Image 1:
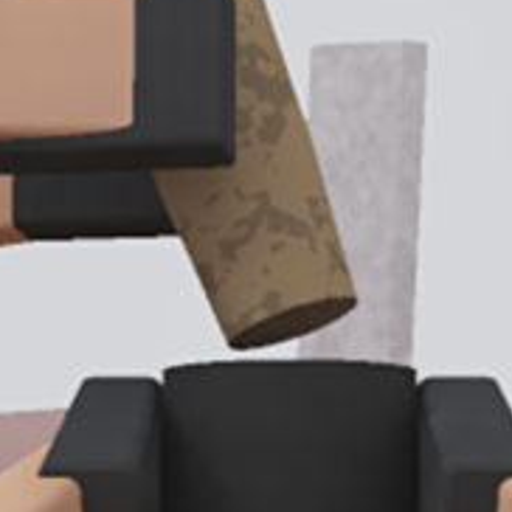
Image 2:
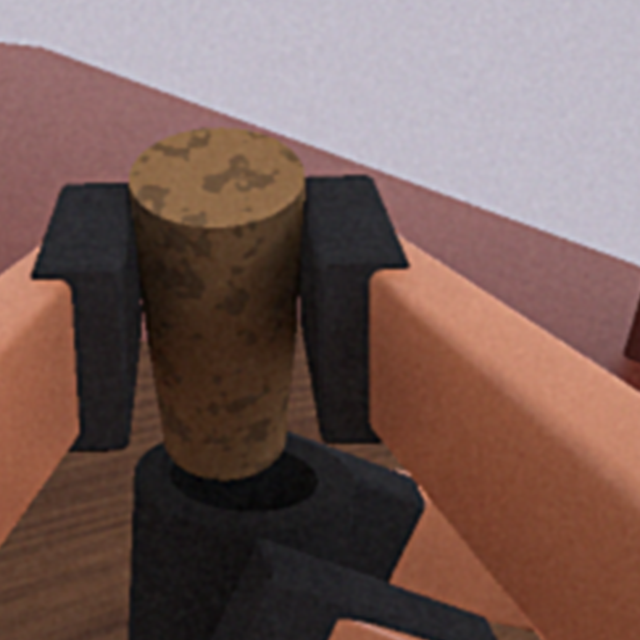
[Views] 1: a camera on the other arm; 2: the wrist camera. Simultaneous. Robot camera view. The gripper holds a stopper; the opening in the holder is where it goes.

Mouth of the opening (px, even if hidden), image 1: x=289, y=371
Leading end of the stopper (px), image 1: x=293, y=324
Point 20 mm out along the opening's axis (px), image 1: x=289, y=183
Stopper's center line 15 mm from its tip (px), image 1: x=247, y=197
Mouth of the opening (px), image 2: x=244, y=476
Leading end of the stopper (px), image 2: x=224, y=433
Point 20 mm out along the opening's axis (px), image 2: x=252, y=319
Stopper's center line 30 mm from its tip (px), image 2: x=218, y=232
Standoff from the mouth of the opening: 5 mm
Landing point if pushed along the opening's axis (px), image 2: x=222, y=474
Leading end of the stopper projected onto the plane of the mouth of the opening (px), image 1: x=293, y=374
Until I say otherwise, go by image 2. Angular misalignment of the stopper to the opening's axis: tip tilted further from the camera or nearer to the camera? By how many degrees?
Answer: Further, 20°
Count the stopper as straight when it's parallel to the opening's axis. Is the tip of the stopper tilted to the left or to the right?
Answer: The tip is tilted to the right.
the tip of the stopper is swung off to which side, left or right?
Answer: right
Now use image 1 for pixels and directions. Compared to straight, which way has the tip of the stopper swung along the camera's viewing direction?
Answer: Toward the camera
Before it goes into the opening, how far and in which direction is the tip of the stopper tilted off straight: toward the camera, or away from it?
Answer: 6° toward the camera
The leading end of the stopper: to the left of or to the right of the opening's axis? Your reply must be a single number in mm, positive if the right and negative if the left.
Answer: 0
